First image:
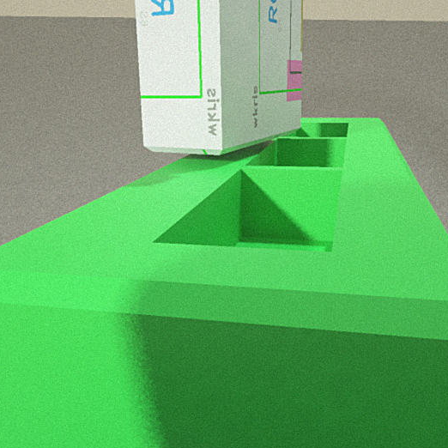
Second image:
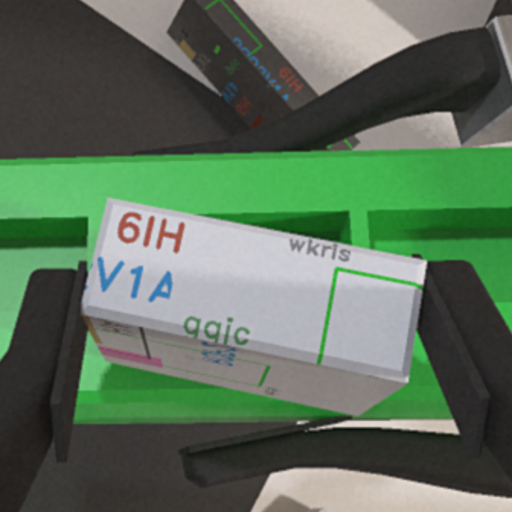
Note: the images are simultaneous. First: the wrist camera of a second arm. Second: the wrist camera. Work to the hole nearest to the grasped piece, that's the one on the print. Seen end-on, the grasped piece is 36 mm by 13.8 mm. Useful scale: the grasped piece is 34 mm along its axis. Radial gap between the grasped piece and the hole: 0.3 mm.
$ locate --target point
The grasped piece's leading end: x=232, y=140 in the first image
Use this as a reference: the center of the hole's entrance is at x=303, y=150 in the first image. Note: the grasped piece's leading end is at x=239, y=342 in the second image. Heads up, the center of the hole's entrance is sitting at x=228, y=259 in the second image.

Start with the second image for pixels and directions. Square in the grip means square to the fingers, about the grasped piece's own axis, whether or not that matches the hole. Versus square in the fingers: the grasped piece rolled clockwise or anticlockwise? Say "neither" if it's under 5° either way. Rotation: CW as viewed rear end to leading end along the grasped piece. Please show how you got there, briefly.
Across its leading end, its midline runs from x=123, y=317 to x=358, y=367
Square in the fingers, that would run from x=120, y=344 to x=359, y=340
So it's rolled about 13° clockwise
So: clockwise

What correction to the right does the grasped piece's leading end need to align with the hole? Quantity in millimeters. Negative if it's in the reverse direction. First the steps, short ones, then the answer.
Leading end at x=239, y=342, hole at x=228, y=259
Gap along the axis ≈ 1.7 mm
Pushed straight in, it lands at x=238, y=344
Its miss has a component of 8.4 px to the right
Scale that way ≈ 6.85 px/mm
Offset = 8.4 / 6.85 = 1.2 mm
So: -1.2

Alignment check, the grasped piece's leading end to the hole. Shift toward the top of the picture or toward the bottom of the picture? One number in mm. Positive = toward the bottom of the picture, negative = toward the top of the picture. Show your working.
Leading end at x=239, y=342, hole at x=228, y=259
Gap along the axis ≈ 1.7 mm
Pushed straight in, it lands at x=238, y=344
Its miss has a component of 84.9 px toward the bottom of the picture
Scale that way ≈ 6.64 px/mm
Offset = 84.9 / 6.64 = 12.8 mm
So: -12.8

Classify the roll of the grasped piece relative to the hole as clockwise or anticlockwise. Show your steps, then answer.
Across its leading end, its midline runs from x=123, y=317 to x=358, y=367
Matched to the hole, that would run from x=120, y=344 to x=359, y=340
So it's rolled about 13° clockwise
So: clockwise
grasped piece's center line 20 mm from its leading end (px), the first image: x=230, y=23
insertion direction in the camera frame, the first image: [0.02, 0.96, 0.27]
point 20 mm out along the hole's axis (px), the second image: x=233, y=218
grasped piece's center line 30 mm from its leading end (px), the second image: x=250, y=294
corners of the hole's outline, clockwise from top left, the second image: x=105, y=216, x=349, y=210, x=356, y=304, x=104, y=309
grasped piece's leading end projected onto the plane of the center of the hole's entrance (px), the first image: x=232, y=150

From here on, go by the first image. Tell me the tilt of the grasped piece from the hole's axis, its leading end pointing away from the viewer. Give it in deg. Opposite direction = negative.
0
